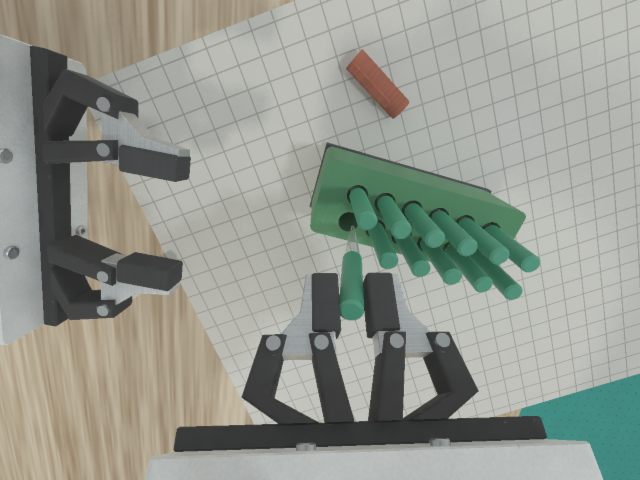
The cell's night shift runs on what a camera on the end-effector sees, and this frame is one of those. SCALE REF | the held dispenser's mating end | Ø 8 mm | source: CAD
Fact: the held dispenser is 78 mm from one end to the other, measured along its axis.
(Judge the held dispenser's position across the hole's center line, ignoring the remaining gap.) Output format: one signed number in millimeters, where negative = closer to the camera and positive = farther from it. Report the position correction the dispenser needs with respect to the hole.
-3
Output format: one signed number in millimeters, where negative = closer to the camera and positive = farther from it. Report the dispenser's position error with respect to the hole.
3
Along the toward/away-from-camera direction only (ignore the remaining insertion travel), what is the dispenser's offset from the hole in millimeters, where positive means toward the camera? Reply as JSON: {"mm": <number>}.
{"mm": -3}
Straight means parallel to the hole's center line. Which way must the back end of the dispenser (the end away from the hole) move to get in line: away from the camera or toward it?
Away from the camera
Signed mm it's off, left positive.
-2 mm
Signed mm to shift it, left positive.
2 mm
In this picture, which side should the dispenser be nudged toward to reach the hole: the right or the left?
It should be nudged toward the left.
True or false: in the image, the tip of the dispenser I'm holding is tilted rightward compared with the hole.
True
